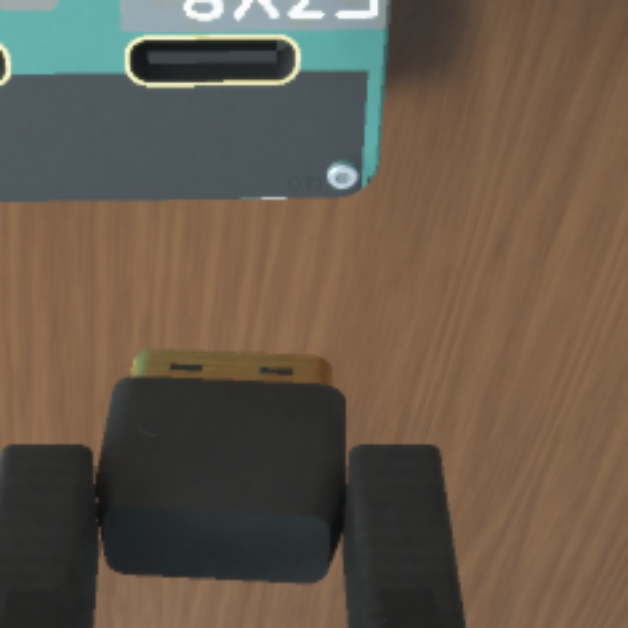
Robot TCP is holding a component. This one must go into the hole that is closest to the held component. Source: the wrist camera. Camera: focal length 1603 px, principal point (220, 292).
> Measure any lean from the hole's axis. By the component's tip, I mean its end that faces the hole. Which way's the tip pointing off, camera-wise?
Away from the camera.
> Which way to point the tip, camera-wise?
Toward the camera.
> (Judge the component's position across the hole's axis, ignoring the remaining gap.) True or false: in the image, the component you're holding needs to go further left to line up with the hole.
True
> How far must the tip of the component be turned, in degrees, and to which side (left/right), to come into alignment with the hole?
4 degrees, left
